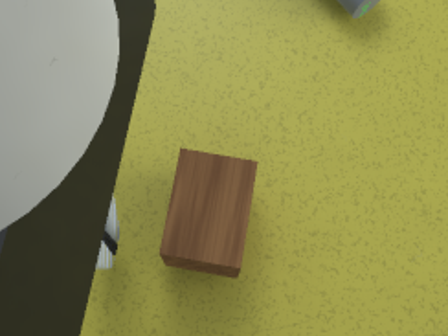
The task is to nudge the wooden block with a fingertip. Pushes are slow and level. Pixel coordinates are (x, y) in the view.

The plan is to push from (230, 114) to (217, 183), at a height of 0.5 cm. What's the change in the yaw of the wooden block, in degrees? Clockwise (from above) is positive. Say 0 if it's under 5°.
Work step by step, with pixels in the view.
In the view, it goes mostly down.
The center of mass is at (209, 215). Projected to the push's height, it's at (209, 221).
The push's line passes through the center of mass.
Pushing down, through the center of mass, slides it with almost no turn.
Answer: 0
